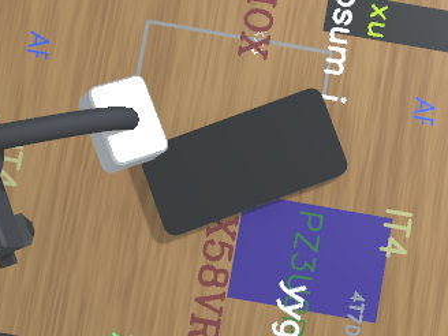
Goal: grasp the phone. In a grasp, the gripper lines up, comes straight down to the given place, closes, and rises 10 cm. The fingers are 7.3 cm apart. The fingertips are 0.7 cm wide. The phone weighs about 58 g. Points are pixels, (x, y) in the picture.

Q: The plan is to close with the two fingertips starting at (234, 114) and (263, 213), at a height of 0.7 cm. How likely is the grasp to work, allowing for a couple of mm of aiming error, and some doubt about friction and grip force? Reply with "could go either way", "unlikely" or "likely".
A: could go either way
